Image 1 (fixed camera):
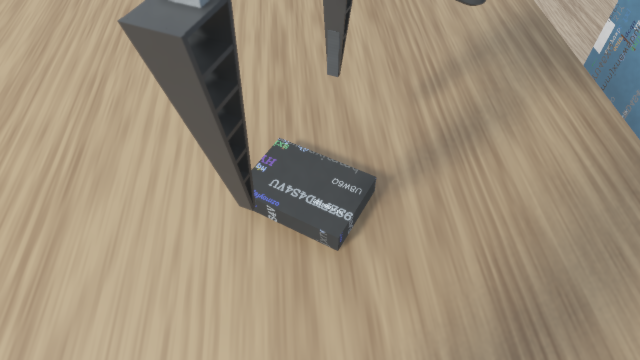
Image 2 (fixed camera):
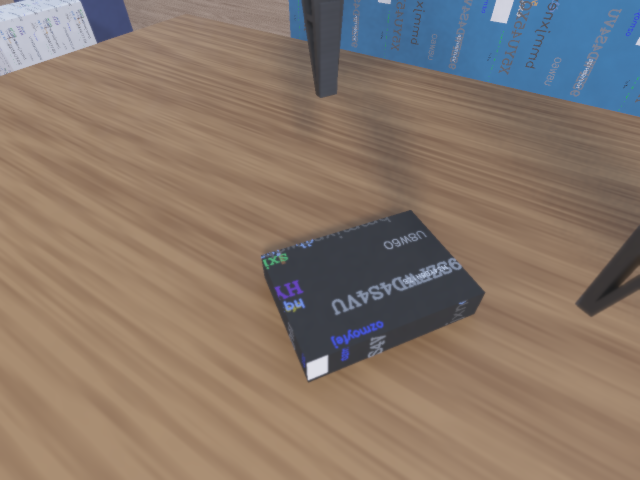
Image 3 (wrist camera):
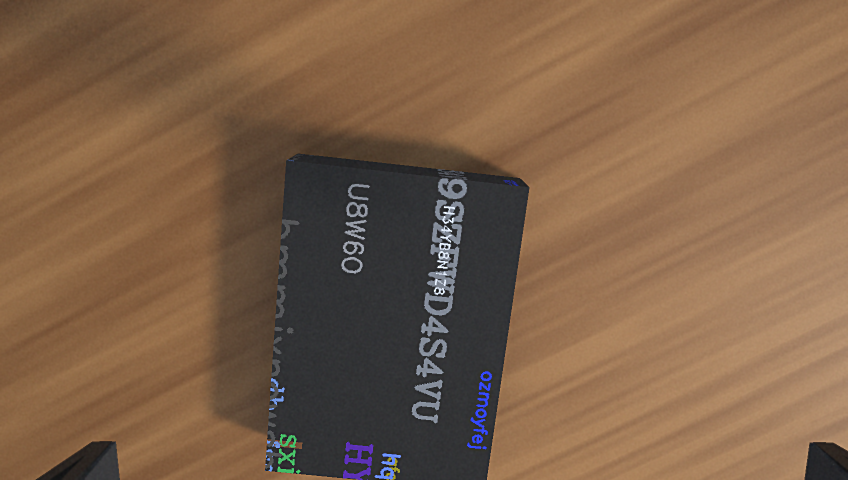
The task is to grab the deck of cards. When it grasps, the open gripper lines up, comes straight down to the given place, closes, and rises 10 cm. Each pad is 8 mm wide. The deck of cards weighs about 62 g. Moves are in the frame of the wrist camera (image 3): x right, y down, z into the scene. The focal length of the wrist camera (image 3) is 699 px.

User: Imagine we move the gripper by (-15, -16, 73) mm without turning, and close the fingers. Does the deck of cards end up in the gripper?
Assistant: Yes.

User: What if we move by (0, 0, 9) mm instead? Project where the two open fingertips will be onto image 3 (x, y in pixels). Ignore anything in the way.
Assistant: (142, 445) and (776, 446)

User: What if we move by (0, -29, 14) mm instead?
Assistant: (152, 275) and (764, 276)
